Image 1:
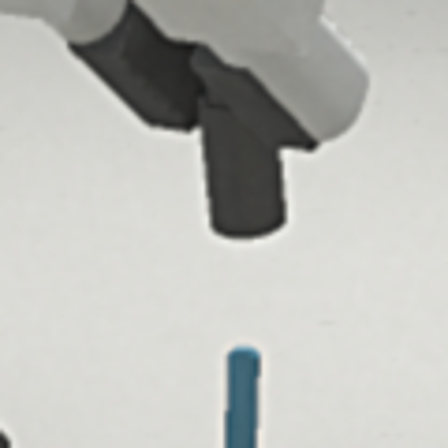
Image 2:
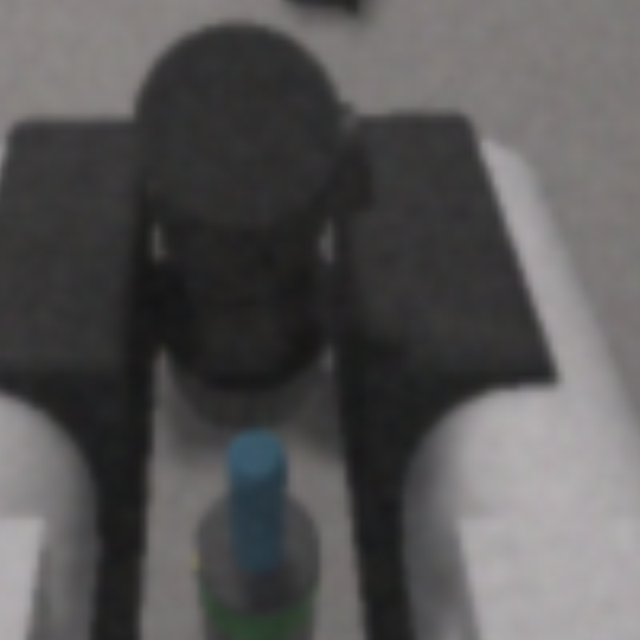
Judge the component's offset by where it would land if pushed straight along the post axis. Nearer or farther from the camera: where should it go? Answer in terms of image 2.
nearer

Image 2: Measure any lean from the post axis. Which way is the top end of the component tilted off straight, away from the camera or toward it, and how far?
Toward the camera, 14 degrees

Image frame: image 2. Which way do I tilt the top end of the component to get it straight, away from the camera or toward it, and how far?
Away from the camera, 14 degrees
